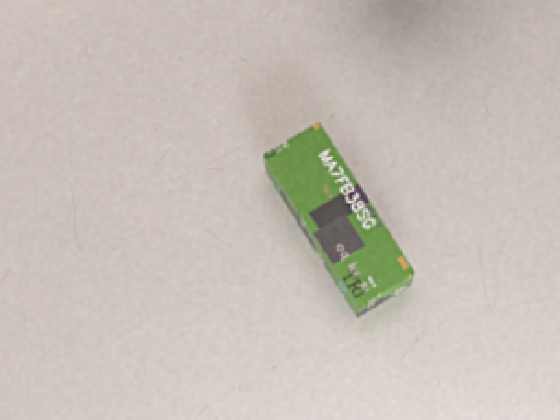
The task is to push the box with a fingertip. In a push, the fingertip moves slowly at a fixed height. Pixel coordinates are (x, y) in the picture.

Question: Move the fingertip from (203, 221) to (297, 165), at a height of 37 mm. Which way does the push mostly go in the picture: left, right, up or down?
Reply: right

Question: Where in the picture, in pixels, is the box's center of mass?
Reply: (338, 221)

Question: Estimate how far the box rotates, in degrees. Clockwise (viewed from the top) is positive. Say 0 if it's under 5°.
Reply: 30
